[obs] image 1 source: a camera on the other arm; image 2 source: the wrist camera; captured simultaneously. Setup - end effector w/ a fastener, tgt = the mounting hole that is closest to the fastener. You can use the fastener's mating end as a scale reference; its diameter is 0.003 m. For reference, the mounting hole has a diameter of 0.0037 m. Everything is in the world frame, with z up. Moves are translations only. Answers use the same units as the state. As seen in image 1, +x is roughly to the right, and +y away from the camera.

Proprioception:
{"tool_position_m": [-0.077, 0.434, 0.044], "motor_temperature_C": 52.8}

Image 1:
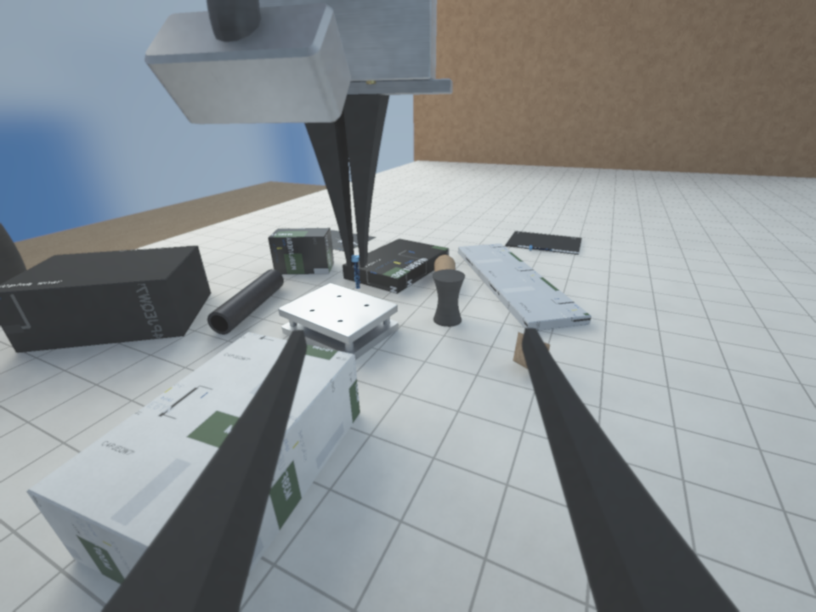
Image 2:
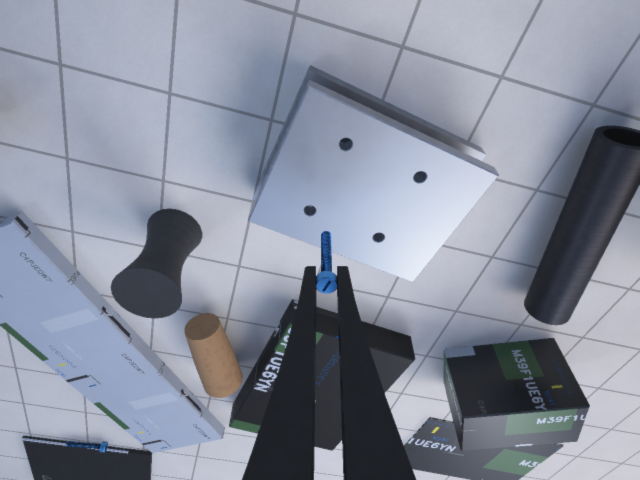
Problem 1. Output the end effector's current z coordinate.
0.044 m
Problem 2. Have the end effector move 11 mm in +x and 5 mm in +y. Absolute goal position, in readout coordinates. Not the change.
[-0.066, 0.439, 0.044]
